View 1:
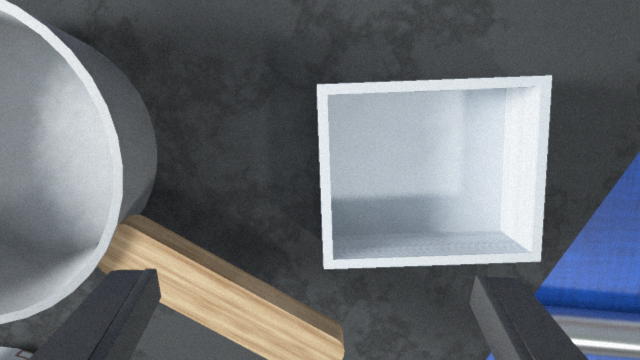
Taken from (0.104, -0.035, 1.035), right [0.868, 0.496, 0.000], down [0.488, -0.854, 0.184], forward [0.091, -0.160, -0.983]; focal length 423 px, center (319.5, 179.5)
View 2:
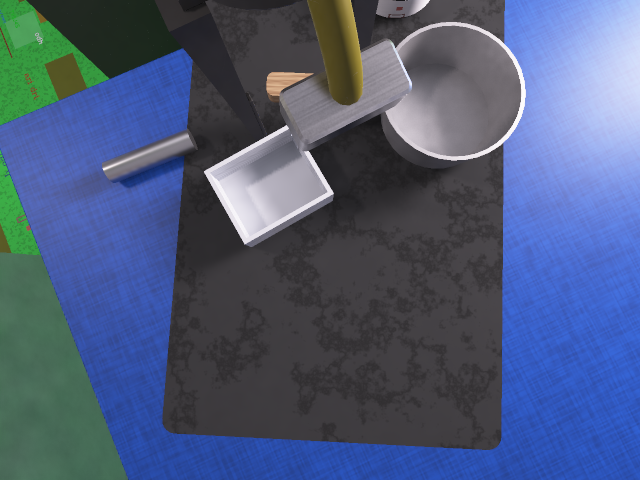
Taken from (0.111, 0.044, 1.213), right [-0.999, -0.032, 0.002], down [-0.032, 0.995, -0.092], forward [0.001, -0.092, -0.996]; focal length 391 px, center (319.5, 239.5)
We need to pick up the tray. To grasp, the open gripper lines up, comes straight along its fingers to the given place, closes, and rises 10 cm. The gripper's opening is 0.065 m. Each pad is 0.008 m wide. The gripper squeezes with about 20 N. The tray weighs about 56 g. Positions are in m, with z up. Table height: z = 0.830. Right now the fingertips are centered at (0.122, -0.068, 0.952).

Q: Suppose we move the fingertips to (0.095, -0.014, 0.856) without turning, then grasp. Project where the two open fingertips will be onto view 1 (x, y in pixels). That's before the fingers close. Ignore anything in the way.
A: (245, 42) and (405, 46)

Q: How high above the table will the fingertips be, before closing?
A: 0.026 m

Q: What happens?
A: The fingers miss it, and close on air.
